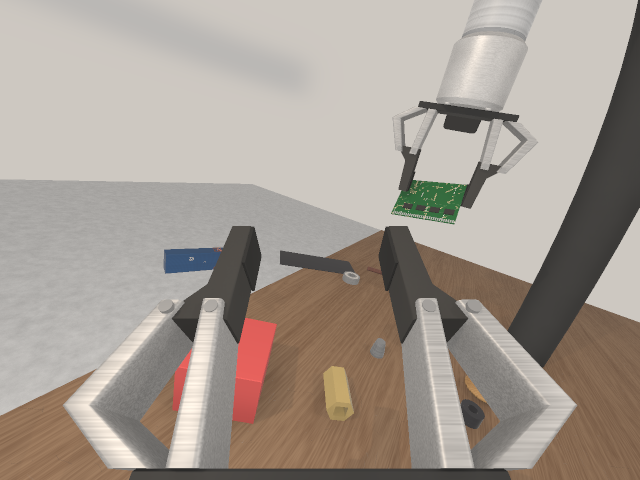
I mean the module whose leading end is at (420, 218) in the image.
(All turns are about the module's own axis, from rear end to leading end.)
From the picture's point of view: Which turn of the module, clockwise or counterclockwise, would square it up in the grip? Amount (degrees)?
13 degrees clockwise
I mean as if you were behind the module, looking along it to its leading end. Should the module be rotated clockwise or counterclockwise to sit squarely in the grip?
counterclockwise
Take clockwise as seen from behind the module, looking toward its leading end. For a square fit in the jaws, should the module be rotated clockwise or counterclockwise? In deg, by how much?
13 degrees counterclockwise
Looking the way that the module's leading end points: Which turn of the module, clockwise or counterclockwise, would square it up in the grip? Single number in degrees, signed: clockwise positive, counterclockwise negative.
-13
